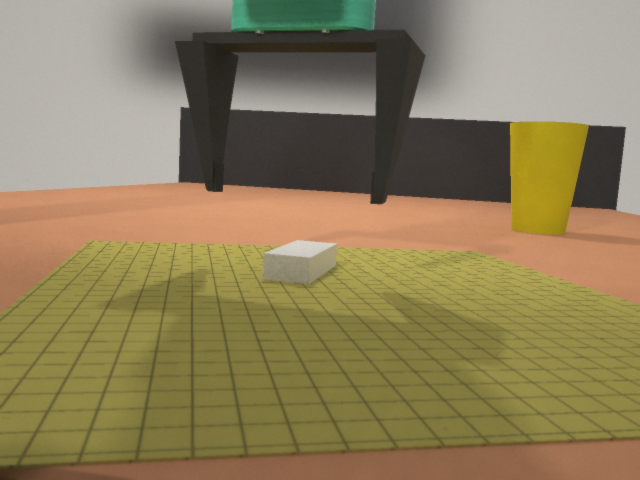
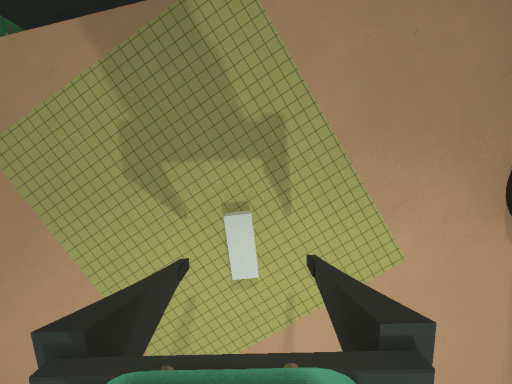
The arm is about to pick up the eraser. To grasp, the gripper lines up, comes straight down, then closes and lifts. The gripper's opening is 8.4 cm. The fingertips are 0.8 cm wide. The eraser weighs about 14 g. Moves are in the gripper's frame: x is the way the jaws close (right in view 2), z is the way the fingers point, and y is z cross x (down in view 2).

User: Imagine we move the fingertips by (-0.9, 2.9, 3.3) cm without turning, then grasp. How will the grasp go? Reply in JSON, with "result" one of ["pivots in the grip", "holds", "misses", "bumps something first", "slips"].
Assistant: {"result": "holds"}
